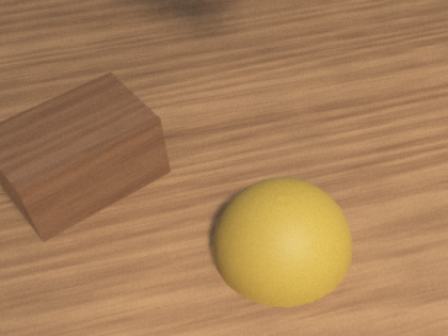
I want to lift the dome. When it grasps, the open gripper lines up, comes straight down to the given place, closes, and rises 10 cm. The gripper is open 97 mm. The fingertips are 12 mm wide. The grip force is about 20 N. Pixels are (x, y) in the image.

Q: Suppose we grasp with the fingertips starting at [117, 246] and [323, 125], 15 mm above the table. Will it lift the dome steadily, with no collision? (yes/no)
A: no
